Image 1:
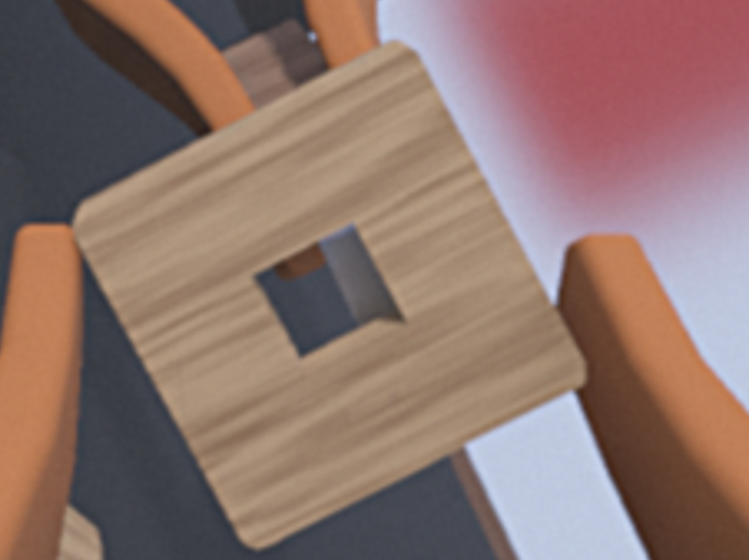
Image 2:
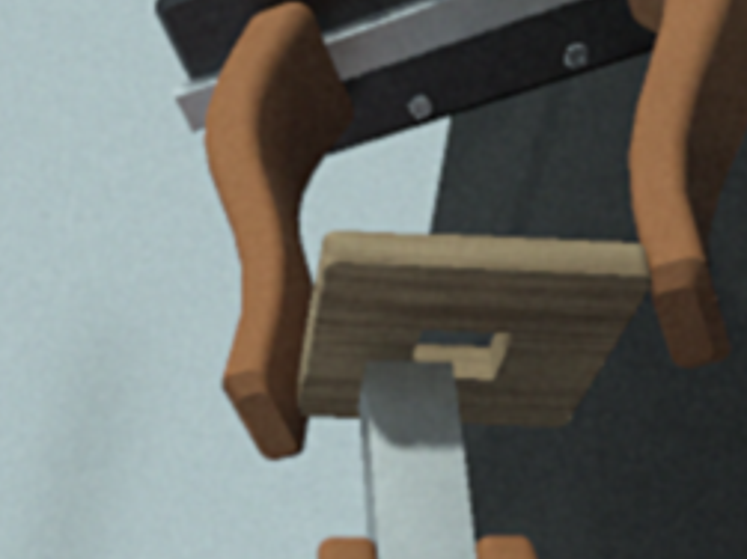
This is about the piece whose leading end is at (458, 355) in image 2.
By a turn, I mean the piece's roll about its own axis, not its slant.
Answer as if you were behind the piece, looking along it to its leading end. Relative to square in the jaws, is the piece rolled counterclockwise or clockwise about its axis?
counterclockwise
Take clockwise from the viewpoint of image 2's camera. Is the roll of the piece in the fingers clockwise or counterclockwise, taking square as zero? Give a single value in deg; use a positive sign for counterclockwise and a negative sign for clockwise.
-29
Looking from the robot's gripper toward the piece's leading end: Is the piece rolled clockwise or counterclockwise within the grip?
counterclockwise
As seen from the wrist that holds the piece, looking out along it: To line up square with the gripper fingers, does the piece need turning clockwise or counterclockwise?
clockwise
